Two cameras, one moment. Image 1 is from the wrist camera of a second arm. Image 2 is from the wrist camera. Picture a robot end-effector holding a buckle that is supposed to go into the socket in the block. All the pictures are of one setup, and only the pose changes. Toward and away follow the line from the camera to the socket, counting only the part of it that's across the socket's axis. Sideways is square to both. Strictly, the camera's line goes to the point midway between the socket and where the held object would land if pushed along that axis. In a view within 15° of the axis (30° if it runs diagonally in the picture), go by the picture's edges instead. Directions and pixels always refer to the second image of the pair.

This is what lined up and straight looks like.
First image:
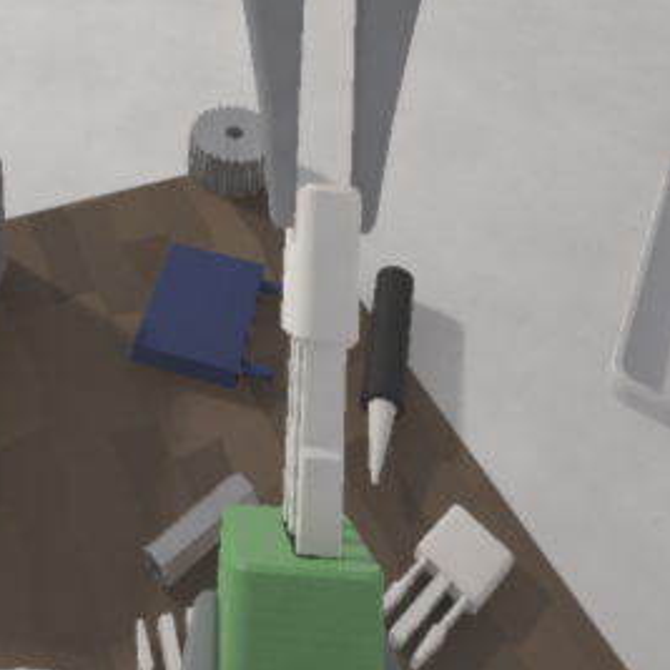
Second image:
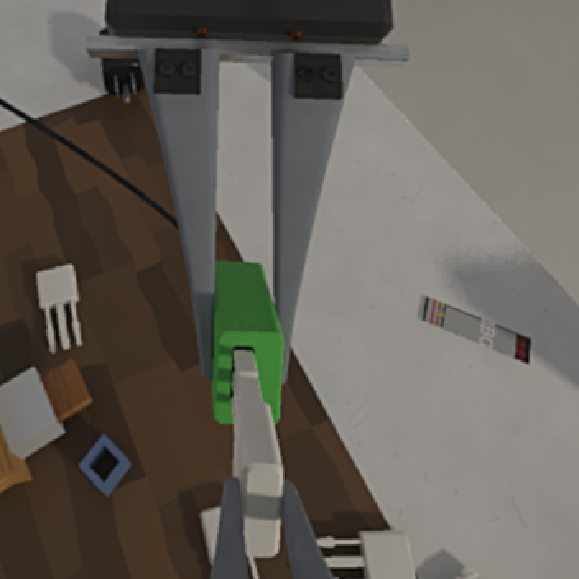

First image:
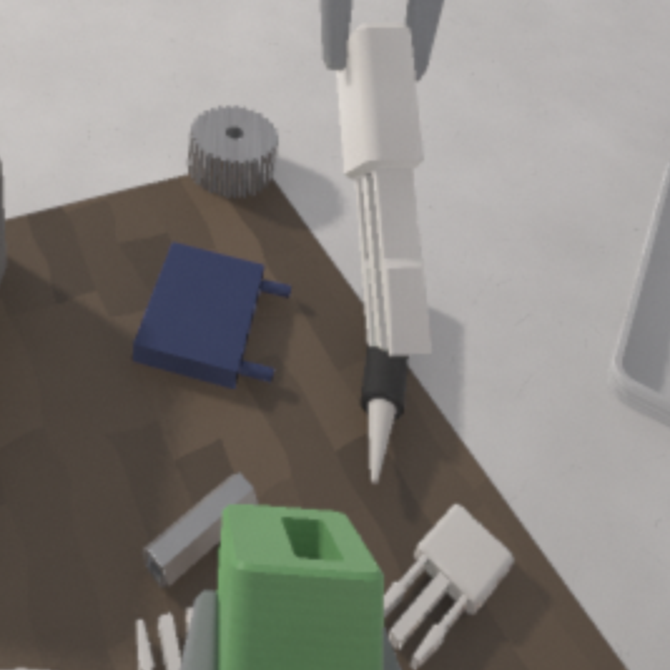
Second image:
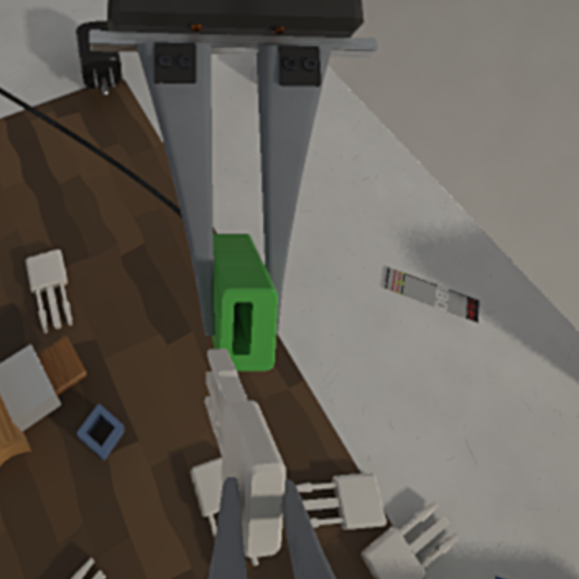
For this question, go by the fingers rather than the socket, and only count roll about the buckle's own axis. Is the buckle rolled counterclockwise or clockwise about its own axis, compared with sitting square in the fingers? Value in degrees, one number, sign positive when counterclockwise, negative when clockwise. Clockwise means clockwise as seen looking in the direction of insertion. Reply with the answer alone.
0

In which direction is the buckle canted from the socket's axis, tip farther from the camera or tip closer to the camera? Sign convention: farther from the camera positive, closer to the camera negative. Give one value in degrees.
-2

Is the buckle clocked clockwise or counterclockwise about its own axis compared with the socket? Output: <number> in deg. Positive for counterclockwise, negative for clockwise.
0
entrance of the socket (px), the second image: [242, 328]
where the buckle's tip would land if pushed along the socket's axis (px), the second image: [206, 328]

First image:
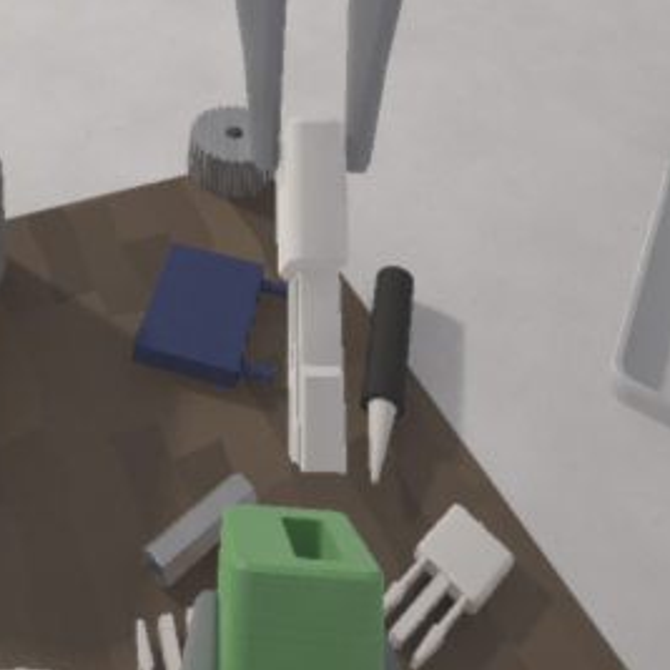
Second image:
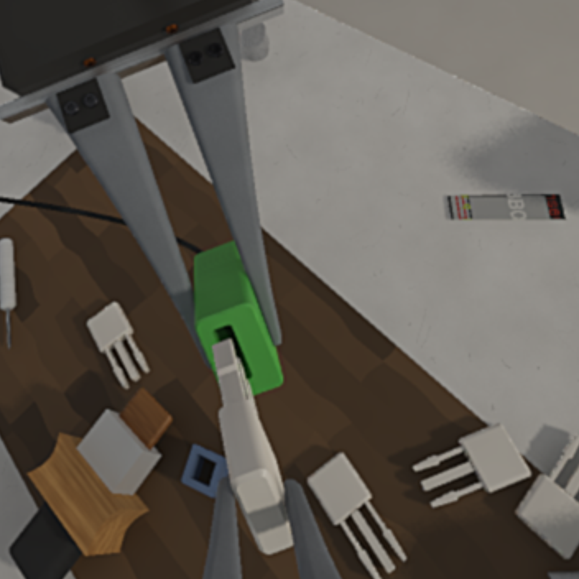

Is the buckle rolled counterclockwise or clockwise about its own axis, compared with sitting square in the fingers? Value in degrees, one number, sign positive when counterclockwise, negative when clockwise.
+23

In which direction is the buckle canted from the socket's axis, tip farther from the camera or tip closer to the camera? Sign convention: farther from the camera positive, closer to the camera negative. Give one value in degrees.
-6

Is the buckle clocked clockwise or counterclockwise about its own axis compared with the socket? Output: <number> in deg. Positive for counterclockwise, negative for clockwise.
-1
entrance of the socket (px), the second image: [232, 354]
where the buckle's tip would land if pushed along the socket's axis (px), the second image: [228, 346]

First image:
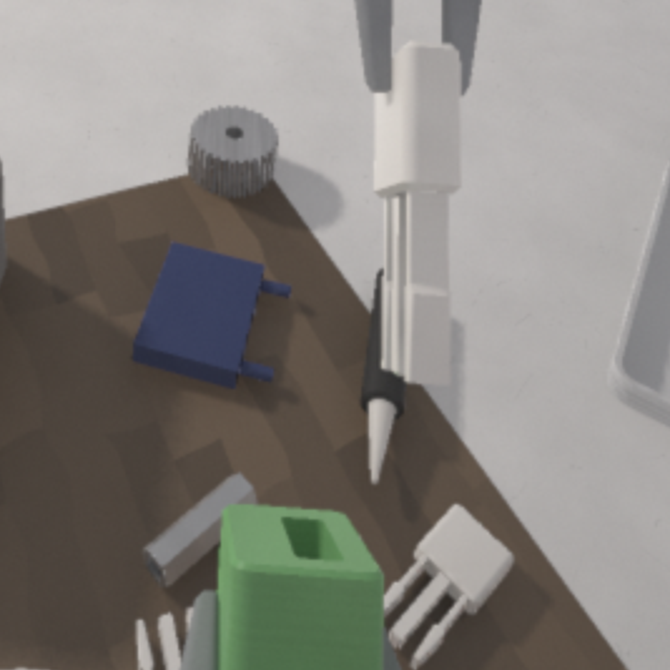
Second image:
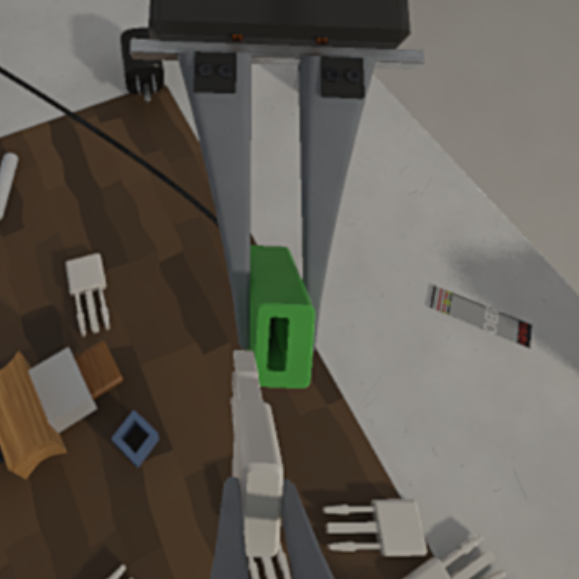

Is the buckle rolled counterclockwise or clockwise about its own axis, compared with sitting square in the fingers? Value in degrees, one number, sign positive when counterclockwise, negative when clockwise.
0

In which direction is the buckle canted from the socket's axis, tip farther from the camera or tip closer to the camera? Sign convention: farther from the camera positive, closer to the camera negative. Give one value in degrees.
0

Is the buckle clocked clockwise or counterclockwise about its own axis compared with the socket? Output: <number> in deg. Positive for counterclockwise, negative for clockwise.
0
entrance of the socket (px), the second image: [277, 344]
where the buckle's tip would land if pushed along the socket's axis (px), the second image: [236, 335]

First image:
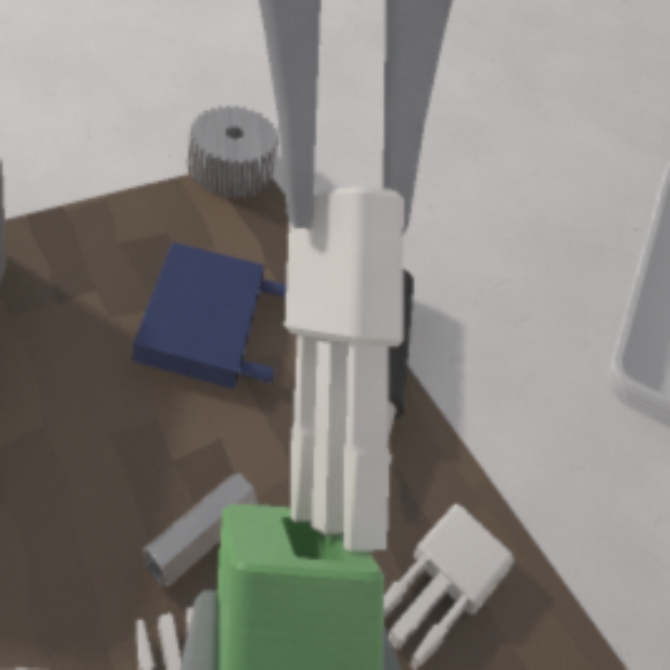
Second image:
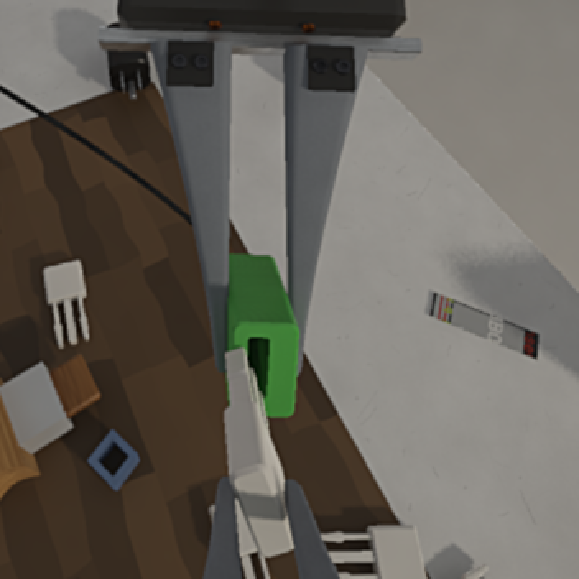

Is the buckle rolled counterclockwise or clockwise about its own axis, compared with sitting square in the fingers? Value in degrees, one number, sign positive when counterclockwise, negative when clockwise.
+22

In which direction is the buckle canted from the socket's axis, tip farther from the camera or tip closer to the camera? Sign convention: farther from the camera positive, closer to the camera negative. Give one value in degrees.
-1

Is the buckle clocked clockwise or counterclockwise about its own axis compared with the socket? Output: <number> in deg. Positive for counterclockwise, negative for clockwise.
+22
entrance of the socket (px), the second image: [257, 368]
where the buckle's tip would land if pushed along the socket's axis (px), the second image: [243, 374]

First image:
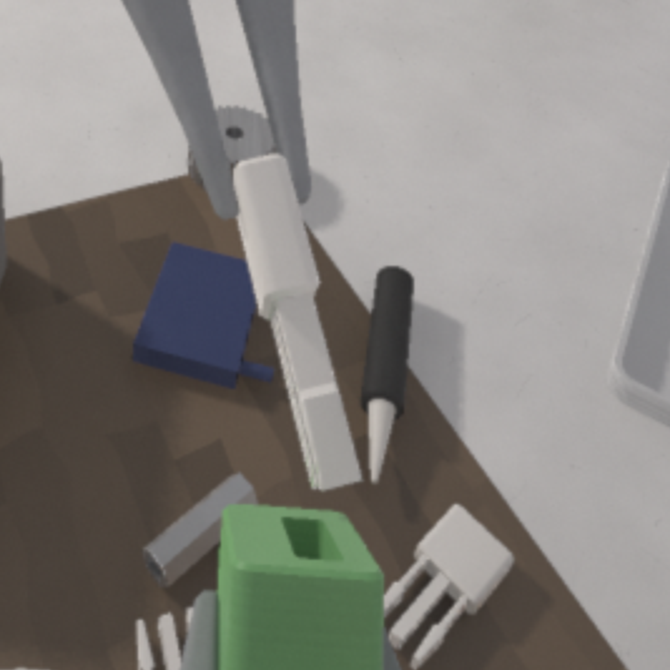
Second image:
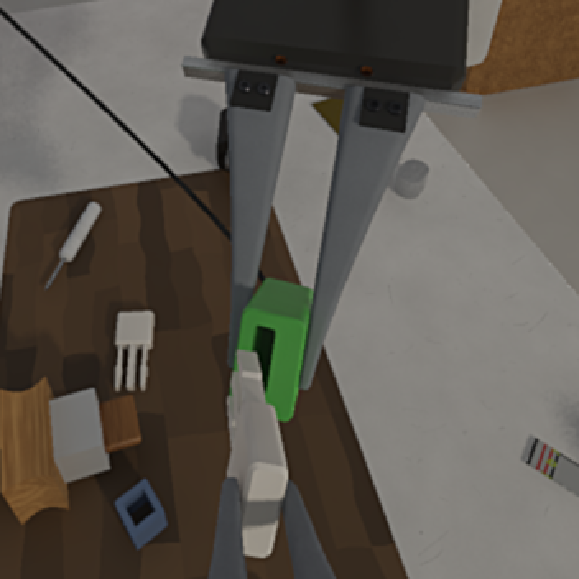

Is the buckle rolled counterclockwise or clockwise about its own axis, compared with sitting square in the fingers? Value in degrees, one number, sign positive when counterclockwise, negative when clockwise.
-8

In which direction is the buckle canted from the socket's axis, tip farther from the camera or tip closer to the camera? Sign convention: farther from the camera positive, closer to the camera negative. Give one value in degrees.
-8

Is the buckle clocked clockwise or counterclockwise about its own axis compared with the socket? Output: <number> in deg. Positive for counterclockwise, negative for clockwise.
-2
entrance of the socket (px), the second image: [260, 359]
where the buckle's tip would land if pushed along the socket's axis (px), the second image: [245, 370]
